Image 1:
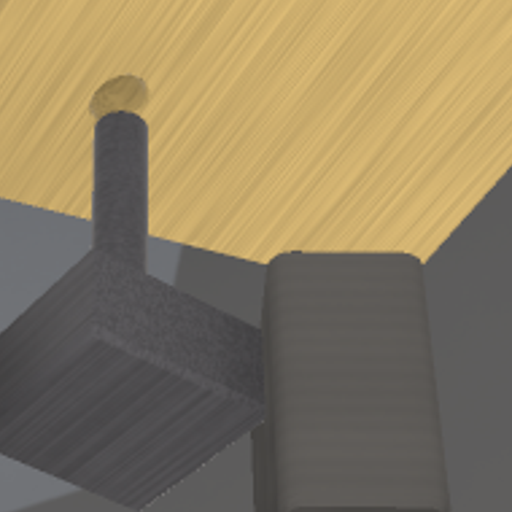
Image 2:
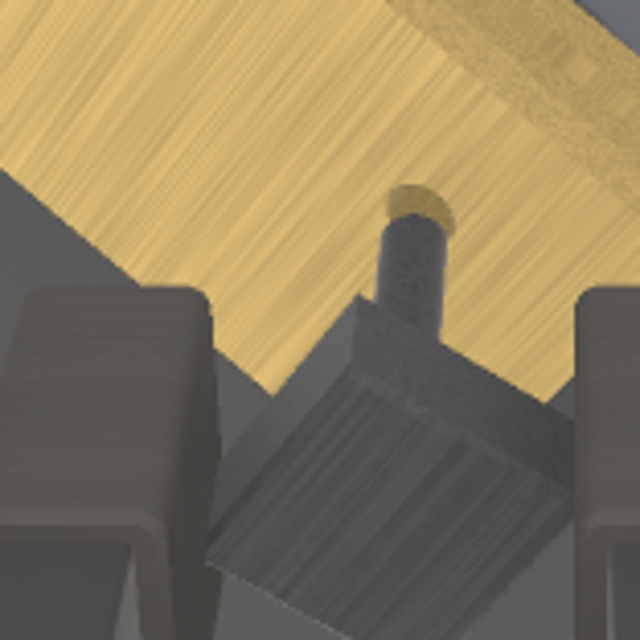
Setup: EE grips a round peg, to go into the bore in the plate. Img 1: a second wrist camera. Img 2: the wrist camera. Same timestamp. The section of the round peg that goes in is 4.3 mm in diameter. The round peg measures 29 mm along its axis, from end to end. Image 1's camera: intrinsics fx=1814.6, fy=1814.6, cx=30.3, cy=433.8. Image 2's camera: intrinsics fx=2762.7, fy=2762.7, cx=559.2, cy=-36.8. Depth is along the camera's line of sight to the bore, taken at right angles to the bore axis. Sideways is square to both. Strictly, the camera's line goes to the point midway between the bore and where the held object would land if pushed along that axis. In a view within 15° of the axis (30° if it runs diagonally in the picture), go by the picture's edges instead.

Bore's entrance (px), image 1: [119, 100]
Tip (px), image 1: [121, 131]
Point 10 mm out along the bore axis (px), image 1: [165, 183]
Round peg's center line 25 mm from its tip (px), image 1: [118, 383]
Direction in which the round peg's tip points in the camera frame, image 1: [0.04, -0.81, 0.59]
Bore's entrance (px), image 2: [419, 217]
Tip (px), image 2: [413, 242]
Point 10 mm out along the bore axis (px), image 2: [353, 302]
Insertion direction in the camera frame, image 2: [0.36, -0.45, 0.82]
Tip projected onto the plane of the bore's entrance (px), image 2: [433, 217]
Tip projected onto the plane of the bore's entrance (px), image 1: [107, 106]

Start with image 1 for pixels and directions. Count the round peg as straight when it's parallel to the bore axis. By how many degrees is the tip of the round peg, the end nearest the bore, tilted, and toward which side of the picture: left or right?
20° to the right

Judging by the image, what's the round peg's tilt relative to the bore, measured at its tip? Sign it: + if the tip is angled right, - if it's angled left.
20°

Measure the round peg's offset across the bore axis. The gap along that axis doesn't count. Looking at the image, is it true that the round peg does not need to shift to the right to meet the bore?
No

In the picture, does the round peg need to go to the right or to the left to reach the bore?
It needs to go to the right.

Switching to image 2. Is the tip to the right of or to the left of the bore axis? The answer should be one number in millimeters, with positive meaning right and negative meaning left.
0.7

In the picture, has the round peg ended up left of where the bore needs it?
No
